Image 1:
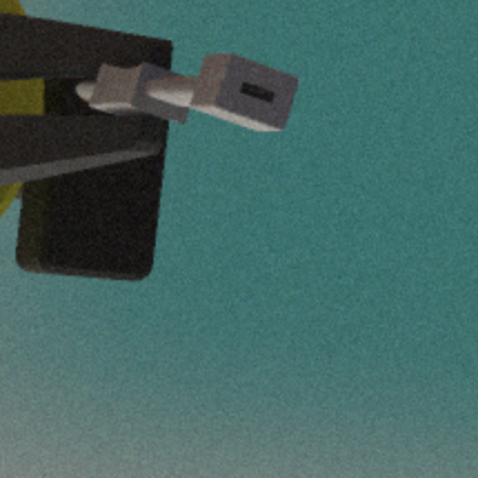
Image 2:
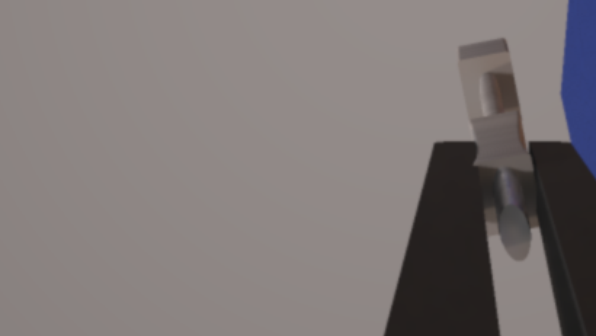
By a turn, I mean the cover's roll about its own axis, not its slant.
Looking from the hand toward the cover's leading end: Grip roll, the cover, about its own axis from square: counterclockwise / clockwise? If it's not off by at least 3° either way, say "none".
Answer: Counterclockwise
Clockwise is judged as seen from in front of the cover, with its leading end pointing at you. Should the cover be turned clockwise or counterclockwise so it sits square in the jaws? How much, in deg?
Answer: Counterclockwise, 11°
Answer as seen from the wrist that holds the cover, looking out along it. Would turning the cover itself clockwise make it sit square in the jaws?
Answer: Yes
